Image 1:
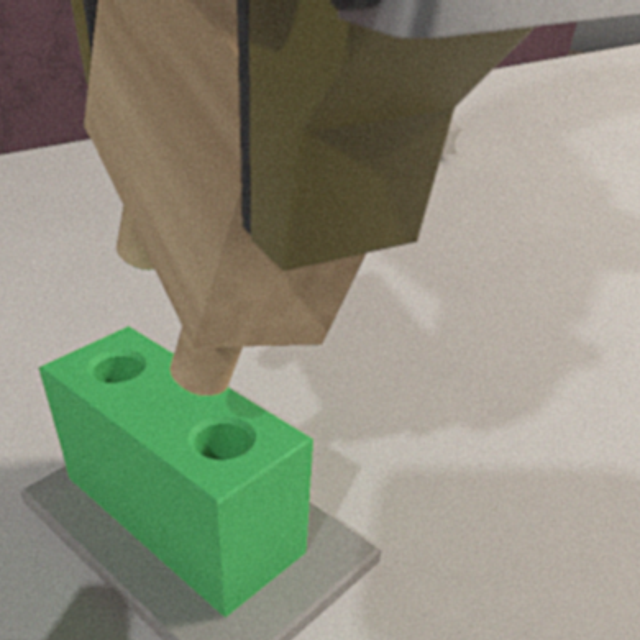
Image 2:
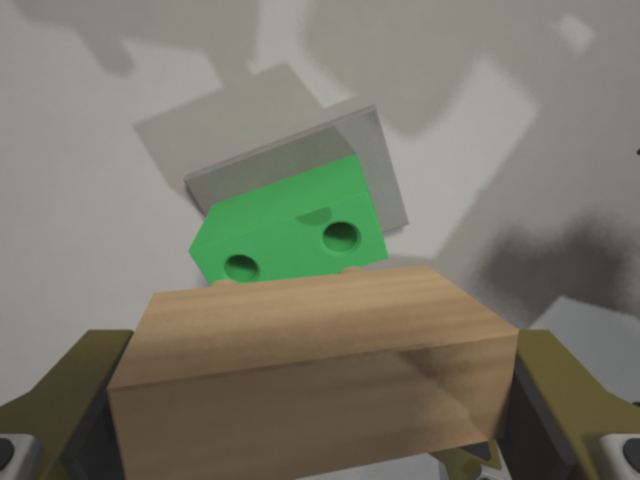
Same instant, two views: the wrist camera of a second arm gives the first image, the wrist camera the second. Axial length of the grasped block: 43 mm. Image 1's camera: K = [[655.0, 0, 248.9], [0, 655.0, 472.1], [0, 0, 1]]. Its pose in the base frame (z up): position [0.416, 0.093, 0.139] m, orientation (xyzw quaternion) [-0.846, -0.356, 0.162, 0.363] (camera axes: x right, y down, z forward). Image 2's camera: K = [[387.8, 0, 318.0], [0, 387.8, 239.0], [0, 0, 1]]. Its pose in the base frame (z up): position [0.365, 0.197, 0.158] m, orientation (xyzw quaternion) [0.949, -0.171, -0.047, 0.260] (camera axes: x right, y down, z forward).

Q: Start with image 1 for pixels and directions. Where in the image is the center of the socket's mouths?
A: [165, 399]
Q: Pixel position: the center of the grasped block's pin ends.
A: [168, 312]
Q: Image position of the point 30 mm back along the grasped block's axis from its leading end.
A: [218, 117]
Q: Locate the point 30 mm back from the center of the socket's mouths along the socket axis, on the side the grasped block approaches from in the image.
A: [144, 232]
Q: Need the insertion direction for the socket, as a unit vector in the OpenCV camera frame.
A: [0.02, 0.73, 0.68]
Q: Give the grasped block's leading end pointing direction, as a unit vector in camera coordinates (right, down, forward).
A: [-0.30, 0.63, 0.71]
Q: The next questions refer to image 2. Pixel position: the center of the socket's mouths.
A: [288, 255]
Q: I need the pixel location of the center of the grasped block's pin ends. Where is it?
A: [290, 289]
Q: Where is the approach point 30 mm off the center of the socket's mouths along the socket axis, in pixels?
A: [279, 334]
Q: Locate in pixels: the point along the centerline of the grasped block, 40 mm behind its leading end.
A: [330, 405]
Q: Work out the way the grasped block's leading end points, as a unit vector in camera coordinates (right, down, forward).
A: [-0.20, -0.27, 0.94]
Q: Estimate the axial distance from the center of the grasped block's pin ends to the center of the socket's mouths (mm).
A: 17.4 mm
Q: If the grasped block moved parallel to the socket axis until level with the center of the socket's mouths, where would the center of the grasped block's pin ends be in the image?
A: [294, 249]
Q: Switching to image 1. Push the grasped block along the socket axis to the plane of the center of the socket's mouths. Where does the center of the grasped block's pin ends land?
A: [178, 401]
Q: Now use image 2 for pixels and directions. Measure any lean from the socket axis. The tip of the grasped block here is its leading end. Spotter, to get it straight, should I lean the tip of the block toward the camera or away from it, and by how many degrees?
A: Toward the camera, 16°
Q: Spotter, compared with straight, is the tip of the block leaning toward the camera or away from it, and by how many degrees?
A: Away from the camera, 16°
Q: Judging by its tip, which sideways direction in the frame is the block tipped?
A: Left
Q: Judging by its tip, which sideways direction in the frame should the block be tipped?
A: Right
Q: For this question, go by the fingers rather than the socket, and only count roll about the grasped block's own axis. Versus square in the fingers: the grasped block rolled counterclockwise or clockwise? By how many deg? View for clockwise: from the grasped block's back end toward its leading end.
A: counterclockwise, 2°
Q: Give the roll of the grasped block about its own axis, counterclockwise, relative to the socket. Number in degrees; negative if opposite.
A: -20
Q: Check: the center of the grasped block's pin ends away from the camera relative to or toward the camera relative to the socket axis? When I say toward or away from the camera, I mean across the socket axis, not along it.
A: toward
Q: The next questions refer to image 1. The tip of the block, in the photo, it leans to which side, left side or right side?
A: left
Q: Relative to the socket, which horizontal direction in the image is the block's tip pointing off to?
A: Left
